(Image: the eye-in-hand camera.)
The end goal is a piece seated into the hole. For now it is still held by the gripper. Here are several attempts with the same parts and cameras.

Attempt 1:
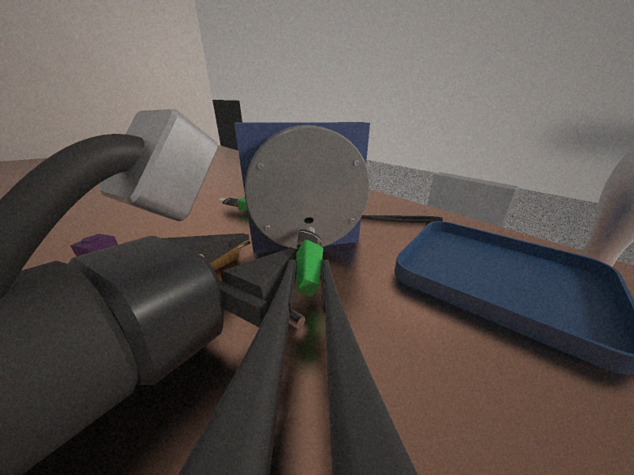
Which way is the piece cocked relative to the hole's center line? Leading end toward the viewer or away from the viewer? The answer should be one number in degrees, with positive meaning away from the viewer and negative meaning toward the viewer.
5
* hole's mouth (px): (308, 220)
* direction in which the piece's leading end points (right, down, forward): [-0.02, -0.46, 0.89]

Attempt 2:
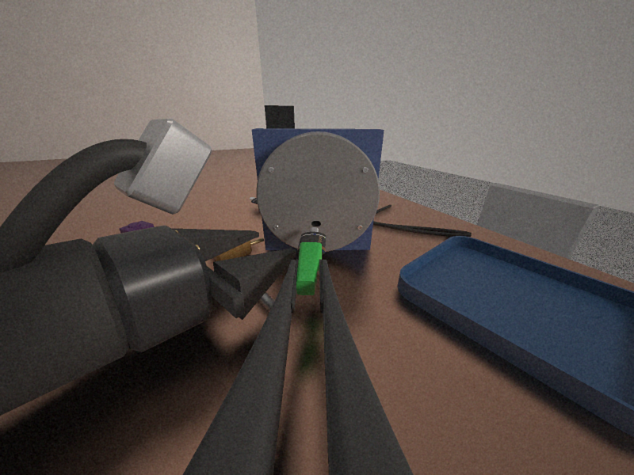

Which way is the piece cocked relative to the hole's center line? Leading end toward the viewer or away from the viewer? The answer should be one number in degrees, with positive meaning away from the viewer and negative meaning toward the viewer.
0
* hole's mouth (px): (316, 223)
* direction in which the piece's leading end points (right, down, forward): [0.05, -0.45, 0.89]

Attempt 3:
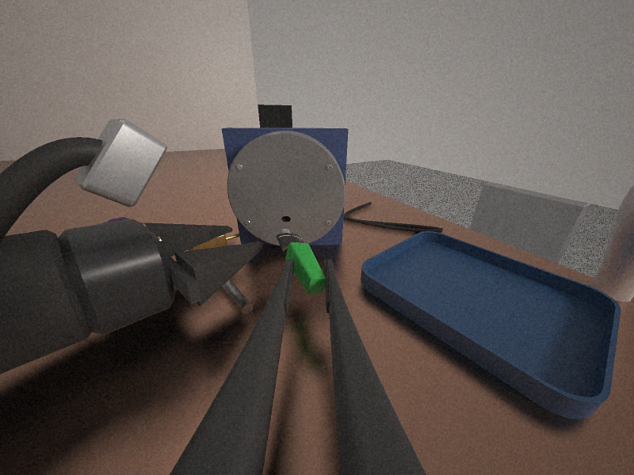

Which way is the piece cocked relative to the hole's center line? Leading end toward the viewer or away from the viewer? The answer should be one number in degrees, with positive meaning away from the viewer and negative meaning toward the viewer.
6
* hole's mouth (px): (286, 219)
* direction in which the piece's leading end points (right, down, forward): [-0.36, -0.43, 0.83]

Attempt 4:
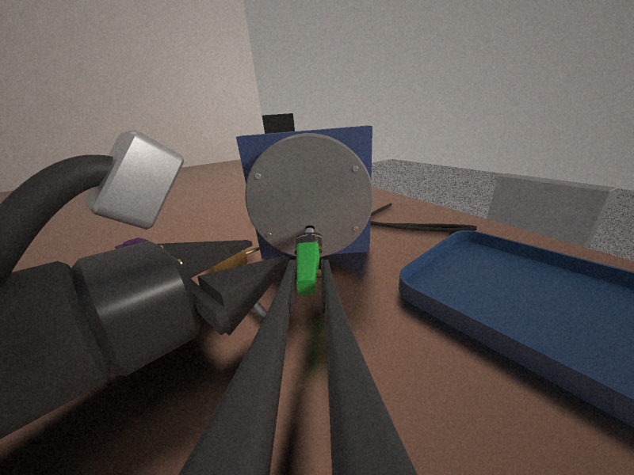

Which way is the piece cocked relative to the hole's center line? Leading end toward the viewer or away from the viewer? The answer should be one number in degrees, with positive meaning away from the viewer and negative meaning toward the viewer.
0
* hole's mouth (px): (309, 228)
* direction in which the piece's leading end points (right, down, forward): [-0.01, -0.44, 0.90]

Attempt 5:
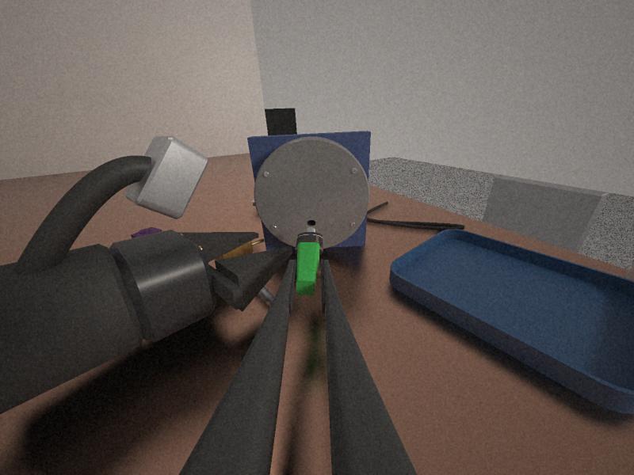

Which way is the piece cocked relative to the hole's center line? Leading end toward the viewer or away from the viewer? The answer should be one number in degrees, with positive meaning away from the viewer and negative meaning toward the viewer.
0
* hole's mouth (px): (311, 223)
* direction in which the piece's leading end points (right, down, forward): [0.00, -0.45, 0.89]

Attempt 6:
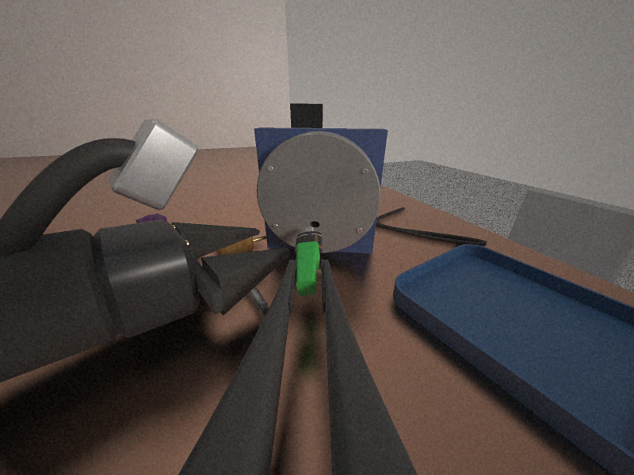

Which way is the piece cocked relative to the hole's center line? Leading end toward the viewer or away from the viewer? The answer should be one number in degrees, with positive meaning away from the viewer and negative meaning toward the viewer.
2
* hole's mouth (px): (314, 224)
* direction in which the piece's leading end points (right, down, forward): [-0.02, -0.46, 0.89]
